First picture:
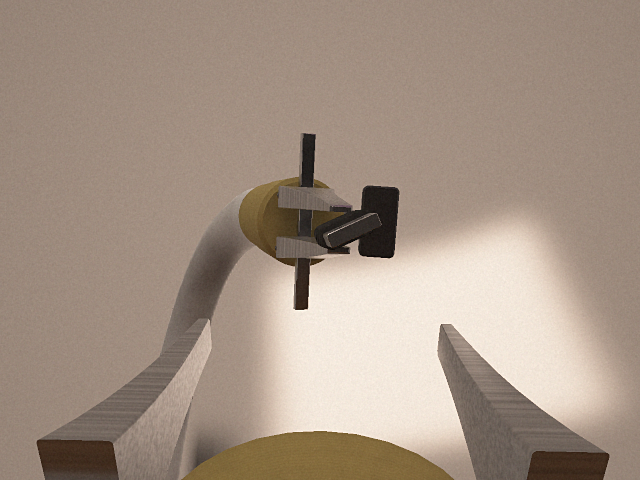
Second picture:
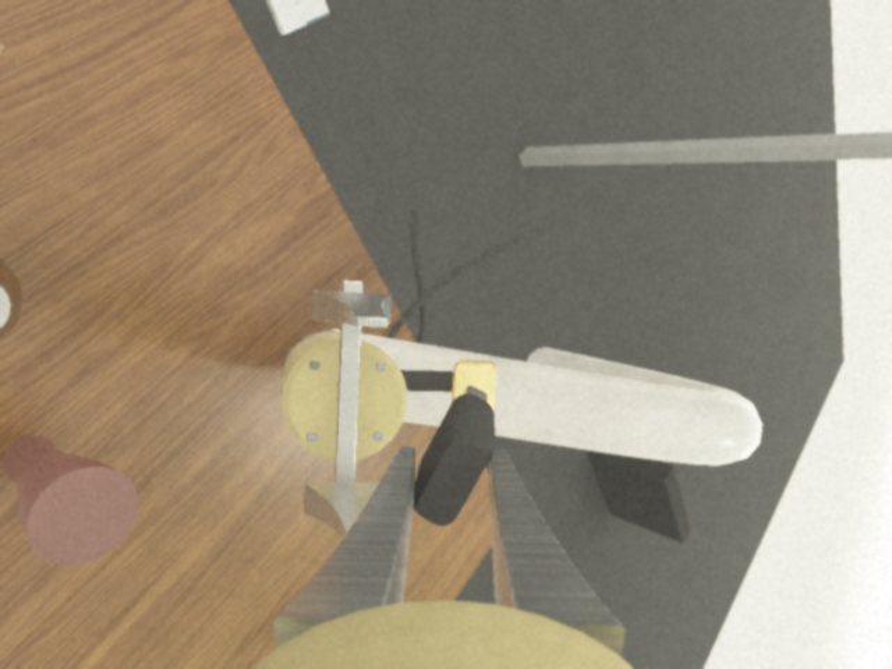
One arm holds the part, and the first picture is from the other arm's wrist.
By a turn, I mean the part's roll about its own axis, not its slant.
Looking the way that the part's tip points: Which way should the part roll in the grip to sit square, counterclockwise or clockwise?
counterclockwise
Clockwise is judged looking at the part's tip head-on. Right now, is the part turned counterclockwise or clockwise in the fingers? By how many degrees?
26 degrees counterclockwise
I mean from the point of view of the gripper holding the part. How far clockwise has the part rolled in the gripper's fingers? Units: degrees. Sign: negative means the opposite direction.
+26
